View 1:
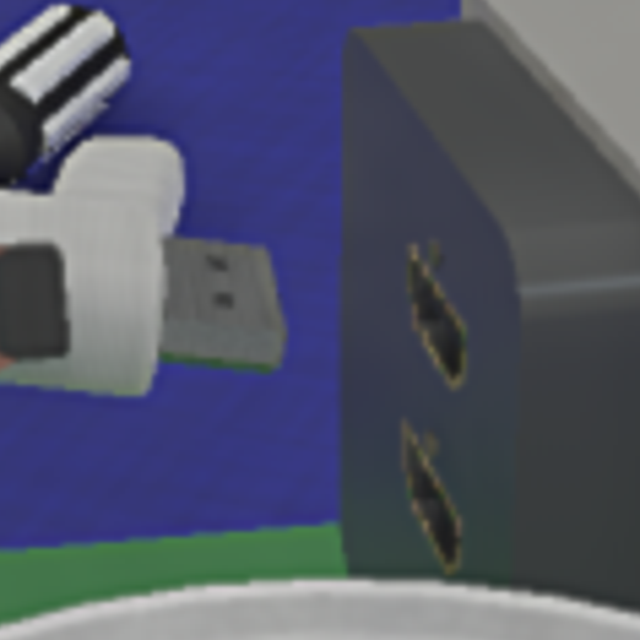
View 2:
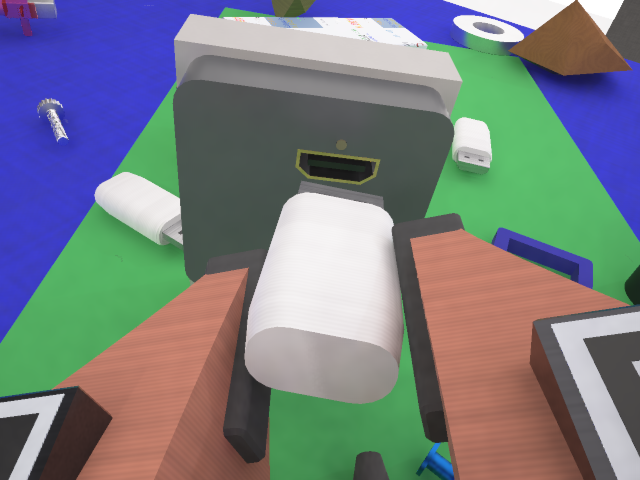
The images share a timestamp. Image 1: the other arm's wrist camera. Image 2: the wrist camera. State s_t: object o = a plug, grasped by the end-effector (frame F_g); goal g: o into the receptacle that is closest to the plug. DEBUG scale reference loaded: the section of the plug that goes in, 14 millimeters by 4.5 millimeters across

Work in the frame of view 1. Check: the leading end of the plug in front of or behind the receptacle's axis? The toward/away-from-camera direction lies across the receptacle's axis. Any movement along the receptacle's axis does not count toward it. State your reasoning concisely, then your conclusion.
View 1: tip at (273, 316), receptacle at (435, 321)
View 2: tip at (339, 199), receptacle at (336, 168)
Let g be the gap along the axis, d the offset away from view 1's camera, and s the offset downward in view 1
s ≈ -1.5 mm
In view 1 it looks 11.7 mm out along the axis: 0.97 g + 0.25 d = 11.7
In view 2 it looks 0.4 mm across the axis (right is positive): -0.96 d + 0.26 s = 0.4
Solving: g = 12.3 mm, d = -0.8 mm
So: in front

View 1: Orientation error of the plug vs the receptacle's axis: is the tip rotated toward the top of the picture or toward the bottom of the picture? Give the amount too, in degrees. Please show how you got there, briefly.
Tip at (273, 316)
10 mm back along its center line: (136, 300)
If it were straight, that would be at (136, 329)
The difference has a component of 28.8 px toward the top of the picture
At about 13.91 px/mm, that's 28.8 / 13.91 = 2.1 mm
Its tail end leans asin(2.1 / 10) = 12° that way, so its tip points toward the bottom of the picture
So: down, 12°

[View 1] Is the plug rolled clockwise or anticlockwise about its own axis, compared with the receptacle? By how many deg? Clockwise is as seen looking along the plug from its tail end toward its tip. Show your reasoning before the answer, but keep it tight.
Across its tip, its midline runs from (267, 343) to (278, 288)
Matched to the receptacle, that would run from (267, 344) to (278, 288)
So it's rolled about 2° clockwise
So: clockwise, 2°
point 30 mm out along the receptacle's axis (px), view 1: (30, 360)
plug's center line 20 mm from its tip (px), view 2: (332, 265)
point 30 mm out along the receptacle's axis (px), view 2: (340, 283)
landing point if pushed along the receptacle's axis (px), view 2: (338, 160)
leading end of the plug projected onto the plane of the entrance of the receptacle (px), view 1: (436, 300)

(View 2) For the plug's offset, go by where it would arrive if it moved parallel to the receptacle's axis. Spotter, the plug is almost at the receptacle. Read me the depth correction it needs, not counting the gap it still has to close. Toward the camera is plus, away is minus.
-1.7 mm

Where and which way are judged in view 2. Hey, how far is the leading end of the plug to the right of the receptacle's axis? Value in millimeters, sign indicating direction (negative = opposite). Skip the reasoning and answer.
+0.4
